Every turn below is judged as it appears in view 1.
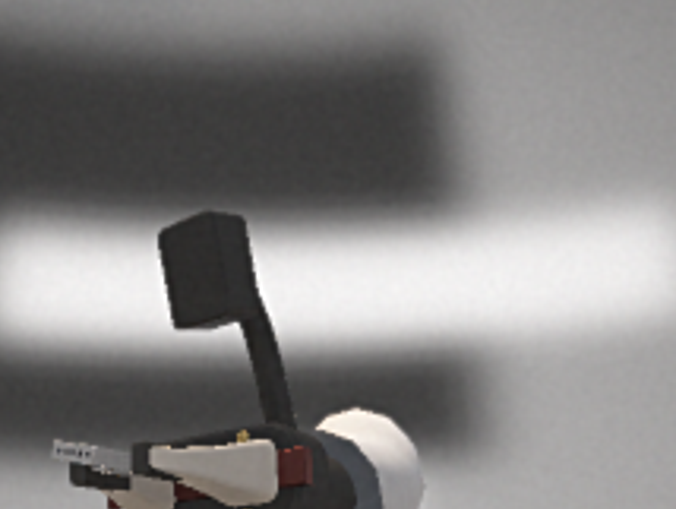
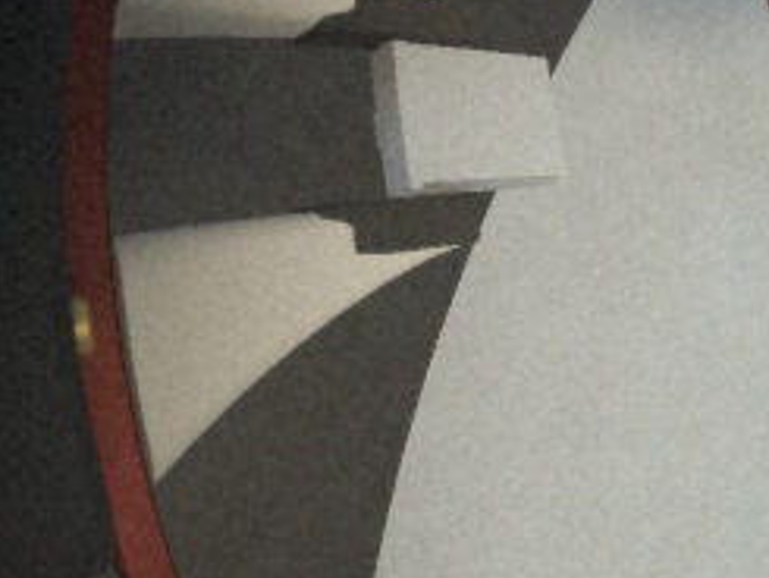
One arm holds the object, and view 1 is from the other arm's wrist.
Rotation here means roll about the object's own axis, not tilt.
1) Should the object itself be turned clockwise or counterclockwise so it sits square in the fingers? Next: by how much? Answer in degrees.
14 degrees counterclockwise

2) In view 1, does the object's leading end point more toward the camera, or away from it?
Toward
